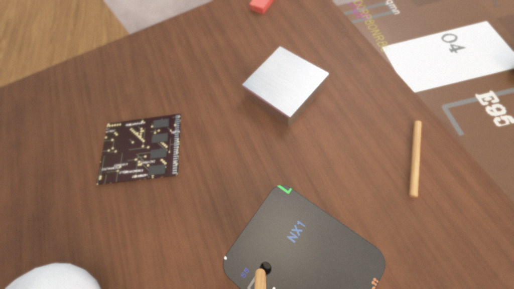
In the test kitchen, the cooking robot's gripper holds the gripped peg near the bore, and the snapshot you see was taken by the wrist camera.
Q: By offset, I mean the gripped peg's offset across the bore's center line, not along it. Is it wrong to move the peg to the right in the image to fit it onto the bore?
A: No

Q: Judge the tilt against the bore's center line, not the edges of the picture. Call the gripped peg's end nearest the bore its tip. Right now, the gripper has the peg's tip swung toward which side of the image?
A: Left

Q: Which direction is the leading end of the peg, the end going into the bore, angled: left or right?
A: left

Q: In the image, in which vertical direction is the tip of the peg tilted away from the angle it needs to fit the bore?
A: Up

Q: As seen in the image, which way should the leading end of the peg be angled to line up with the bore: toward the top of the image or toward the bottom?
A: bottom
